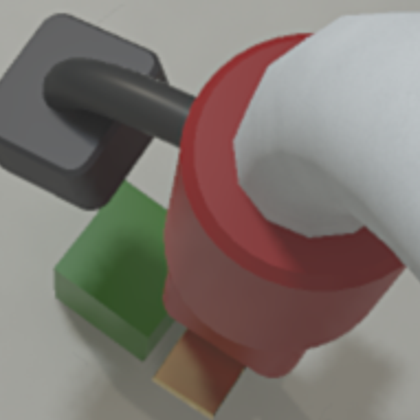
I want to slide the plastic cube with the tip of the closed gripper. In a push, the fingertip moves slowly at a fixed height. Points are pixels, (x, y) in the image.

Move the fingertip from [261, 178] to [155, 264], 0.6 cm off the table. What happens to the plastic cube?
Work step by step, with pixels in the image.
In the image, it goes mostly left.
The center of mass is at [133, 272]. Projected to the push's height, it's at [132, 283].
The push's line passes through the center of mass.
Pushing left, through the center of mass, slides it with almost no turn.
Answer: It slides along with almost no turn.
